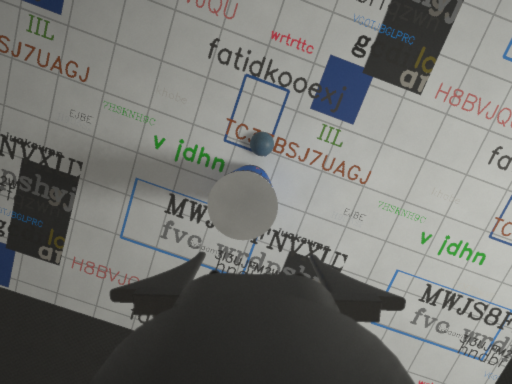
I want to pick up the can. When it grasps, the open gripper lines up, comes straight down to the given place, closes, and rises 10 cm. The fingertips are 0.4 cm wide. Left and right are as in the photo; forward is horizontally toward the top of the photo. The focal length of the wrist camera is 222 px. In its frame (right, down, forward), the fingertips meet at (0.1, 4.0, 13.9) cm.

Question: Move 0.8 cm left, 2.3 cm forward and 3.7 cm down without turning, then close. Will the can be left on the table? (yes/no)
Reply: no

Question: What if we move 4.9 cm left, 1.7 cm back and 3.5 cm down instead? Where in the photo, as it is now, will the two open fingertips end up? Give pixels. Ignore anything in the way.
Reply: (156, 255) and (237, 257)

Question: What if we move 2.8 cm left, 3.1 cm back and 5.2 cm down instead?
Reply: (189, 261) and (263, 264)
